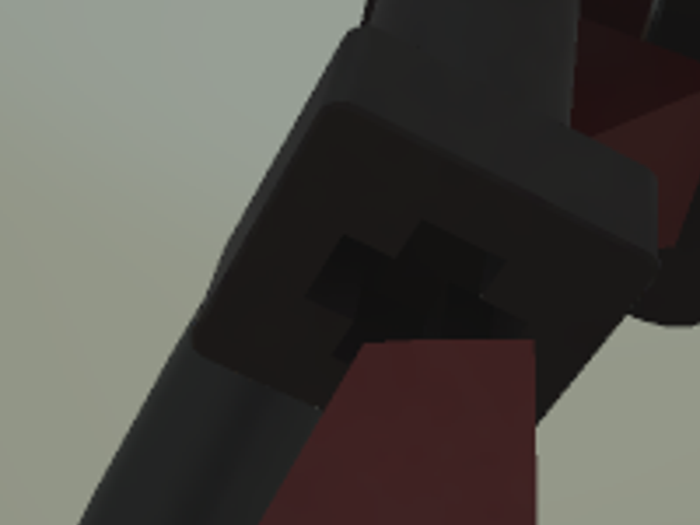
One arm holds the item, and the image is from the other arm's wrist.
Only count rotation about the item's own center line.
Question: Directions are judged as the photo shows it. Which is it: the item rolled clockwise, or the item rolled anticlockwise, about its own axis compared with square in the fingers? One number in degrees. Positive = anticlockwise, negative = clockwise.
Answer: -15
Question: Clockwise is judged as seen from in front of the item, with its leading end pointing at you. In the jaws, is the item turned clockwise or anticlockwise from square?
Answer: clockwise
